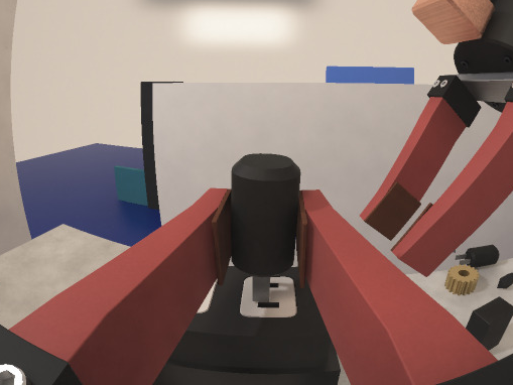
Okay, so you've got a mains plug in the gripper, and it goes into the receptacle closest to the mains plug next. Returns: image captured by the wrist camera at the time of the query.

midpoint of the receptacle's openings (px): (268, 294)
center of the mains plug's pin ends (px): (261, 291)
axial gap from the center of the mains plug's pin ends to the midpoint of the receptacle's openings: 0 mm
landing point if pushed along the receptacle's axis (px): (261, 291)
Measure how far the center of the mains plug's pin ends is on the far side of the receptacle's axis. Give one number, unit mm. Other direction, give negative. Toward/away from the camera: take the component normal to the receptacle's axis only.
2
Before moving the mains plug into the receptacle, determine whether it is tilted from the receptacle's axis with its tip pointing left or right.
left
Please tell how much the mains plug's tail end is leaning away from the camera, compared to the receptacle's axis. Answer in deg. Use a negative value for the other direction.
0.3
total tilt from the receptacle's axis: 2.7°
